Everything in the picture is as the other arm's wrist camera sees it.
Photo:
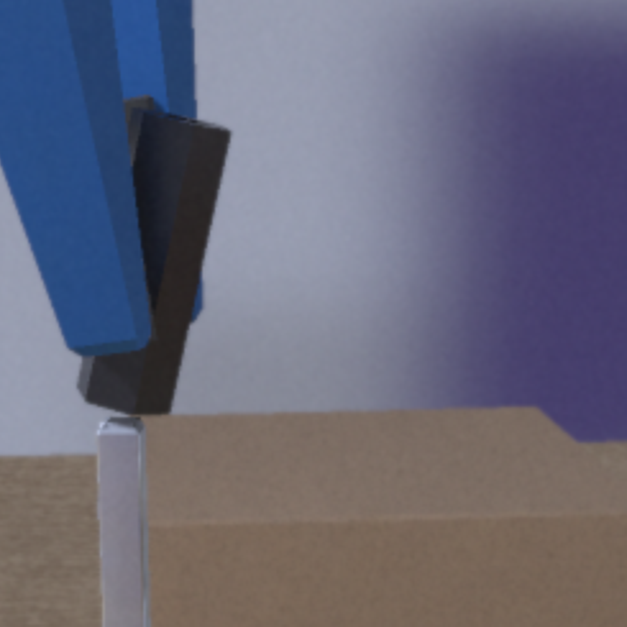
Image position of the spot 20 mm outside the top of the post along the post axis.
[116, 281]

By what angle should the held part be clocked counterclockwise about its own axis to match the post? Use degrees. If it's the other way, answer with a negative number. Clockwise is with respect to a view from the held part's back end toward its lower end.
+10

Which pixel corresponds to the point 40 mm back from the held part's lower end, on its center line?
[180, 127]

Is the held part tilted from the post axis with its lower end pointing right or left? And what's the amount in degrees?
left, 13°

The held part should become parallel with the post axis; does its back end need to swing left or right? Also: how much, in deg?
left, 13°

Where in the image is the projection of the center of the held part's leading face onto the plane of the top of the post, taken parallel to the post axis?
[123, 416]

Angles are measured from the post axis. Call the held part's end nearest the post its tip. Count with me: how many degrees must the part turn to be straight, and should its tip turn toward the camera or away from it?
3 degrees, toward the camera.

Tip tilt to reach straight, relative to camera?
3° toward the camera.

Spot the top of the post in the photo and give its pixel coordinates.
[120, 419]

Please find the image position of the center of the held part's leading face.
[122, 402]

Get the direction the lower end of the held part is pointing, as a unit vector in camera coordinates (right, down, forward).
[-0.21, 0.94, 0.27]

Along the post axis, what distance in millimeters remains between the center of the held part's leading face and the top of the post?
2.1 mm
